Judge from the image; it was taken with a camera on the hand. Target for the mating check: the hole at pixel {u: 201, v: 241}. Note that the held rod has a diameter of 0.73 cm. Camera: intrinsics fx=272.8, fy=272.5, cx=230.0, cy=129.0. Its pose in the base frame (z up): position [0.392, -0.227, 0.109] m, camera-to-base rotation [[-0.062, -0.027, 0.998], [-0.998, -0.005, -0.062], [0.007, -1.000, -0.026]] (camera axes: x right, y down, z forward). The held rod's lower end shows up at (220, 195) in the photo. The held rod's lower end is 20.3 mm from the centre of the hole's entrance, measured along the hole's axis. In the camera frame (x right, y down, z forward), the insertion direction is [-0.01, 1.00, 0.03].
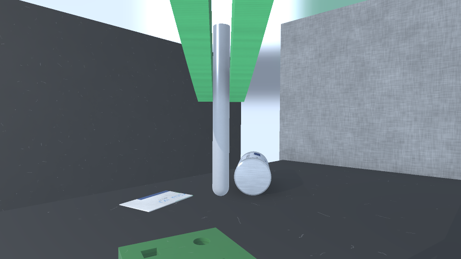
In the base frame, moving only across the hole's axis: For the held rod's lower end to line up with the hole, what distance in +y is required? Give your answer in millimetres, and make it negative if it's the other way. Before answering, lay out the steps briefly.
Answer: Move right ≈ -8.1 mm, along [0.01, -1.00, 0.00]
Move away from the camera ≈ 0.4 mm, along [1.00, 0.01, 0.00]
y: -8.1 × -1.0 + 0.4 × 0.01 = 8.1 mm
Final answer: 8.1
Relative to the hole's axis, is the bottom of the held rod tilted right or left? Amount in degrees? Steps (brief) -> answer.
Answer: Bottom at (220, 195)
50 mm back along its center line: (221, 80)
If it were straight, that would be at (221, 80)
The difference has a component of 0.0 px right
At about 2.31 px/mm, that's 0.0 / 2.31 = 0.0 mm
Its tail end leans asin(0.0 / 50) = 0° that way
Final answer: 0°
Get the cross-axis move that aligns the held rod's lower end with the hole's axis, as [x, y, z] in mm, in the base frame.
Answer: [0.4, 8.1, 0.0]
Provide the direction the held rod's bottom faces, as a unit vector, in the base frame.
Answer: [-0.01, 0.00, -1.00]
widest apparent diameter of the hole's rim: 17 px
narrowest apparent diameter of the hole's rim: 7 px
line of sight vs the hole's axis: 66°
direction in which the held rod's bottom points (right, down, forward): [-0.01, 1.00, 0.02]
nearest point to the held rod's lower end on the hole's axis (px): (201, 195)
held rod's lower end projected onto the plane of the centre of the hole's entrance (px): (220, 241)
